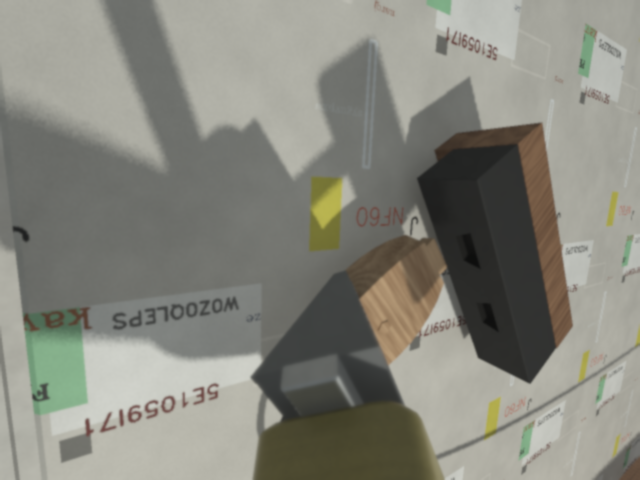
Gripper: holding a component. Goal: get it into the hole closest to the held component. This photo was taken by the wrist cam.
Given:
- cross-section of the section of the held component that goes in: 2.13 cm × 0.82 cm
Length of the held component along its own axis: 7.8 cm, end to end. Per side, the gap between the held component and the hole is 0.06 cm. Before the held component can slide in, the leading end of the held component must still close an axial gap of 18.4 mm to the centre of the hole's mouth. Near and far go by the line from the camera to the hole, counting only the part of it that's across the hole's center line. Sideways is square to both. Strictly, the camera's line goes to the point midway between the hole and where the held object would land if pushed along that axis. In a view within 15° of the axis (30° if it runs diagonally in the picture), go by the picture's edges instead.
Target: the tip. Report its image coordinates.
[434, 250]

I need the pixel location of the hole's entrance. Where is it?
[467, 250]

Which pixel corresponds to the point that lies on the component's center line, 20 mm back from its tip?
[406, 279]

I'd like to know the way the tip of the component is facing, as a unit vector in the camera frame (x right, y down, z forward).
[0.71, -0.68, 0.18]

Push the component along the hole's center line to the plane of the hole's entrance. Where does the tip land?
[457, 228]

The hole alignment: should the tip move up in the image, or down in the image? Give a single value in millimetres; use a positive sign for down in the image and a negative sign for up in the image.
10.9

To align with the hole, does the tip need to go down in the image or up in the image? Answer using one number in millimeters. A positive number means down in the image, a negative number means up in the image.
10.9

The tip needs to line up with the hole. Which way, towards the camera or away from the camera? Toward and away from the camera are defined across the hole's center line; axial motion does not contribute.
away

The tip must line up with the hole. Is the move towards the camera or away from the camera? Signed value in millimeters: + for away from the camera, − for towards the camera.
7.5

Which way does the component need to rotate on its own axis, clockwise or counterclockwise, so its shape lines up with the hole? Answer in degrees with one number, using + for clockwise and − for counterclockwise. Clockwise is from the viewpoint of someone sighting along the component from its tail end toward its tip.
-7.2

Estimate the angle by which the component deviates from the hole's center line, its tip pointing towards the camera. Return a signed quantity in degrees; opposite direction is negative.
11.7

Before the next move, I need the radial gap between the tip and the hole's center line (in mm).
13.2
